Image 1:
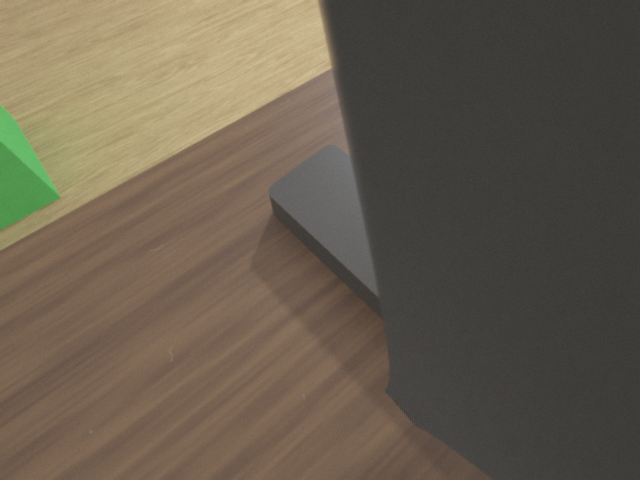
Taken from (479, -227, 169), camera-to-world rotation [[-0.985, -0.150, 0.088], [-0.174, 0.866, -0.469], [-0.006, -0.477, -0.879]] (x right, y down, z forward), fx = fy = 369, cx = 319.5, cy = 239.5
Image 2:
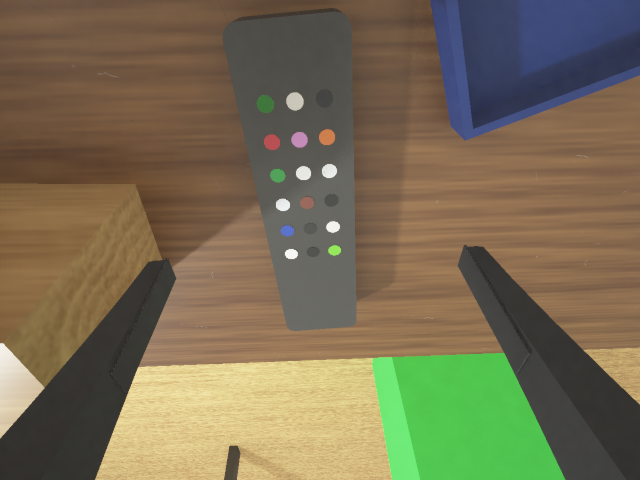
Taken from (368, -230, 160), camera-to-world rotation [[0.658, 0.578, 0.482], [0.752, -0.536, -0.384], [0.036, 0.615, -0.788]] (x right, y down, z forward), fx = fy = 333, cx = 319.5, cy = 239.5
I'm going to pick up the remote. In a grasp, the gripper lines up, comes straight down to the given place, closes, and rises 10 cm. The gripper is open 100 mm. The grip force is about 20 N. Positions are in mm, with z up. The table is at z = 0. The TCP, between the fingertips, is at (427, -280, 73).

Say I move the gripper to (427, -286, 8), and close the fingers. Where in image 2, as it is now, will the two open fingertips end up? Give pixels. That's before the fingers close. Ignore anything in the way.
(204, 186) and (401, 177)

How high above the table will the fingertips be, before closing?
8 mm

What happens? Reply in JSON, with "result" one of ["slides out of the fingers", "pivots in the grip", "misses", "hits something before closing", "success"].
{"result": "success"}
